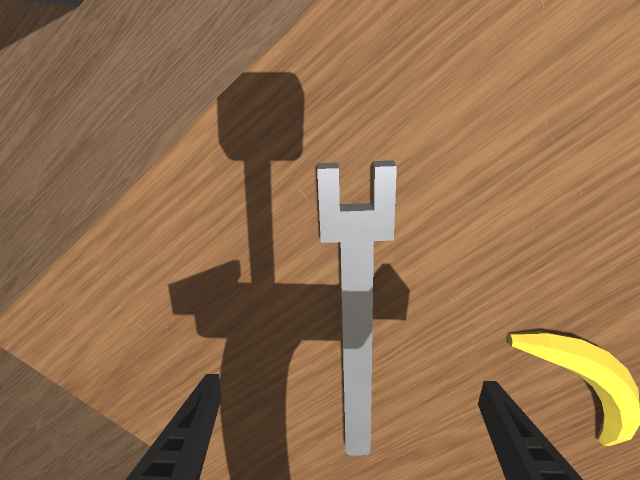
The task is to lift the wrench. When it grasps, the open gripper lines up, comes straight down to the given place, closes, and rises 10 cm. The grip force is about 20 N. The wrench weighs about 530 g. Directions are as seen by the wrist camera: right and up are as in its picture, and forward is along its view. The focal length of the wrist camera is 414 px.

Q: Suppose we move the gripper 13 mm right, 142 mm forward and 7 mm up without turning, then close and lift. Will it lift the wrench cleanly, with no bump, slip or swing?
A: Yes

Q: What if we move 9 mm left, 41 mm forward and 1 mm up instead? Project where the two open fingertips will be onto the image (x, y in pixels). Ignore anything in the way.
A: (223, 350) and (424, 355)

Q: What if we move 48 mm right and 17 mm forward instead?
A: (355, 370) and (588, 376)

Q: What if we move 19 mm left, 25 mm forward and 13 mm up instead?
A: (189, 332) and (410, 337)
